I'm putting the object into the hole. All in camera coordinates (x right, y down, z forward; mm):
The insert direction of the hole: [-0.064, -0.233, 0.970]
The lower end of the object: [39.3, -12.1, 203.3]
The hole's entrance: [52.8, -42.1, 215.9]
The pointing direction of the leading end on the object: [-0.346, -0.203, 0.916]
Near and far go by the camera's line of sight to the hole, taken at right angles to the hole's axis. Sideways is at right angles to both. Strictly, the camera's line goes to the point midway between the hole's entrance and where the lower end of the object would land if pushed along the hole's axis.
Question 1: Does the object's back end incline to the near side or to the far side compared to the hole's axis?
Far side
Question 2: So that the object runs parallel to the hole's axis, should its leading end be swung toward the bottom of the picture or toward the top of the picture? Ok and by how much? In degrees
Up, 7°
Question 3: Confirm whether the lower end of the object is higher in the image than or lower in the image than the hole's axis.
Lower
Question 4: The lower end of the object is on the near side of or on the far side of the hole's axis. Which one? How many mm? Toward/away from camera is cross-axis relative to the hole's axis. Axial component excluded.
Near side, 4.5 mm
